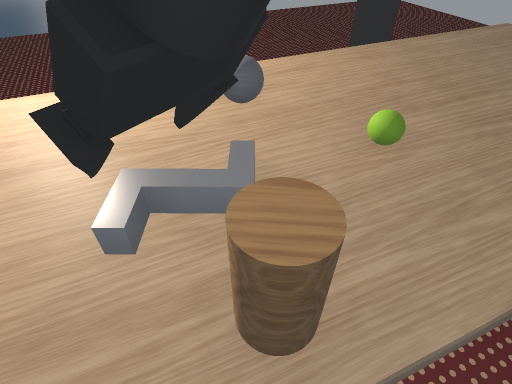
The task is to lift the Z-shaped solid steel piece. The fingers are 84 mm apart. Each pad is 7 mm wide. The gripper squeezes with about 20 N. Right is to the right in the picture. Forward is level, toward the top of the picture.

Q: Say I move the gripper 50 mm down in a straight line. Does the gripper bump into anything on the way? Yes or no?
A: Yes
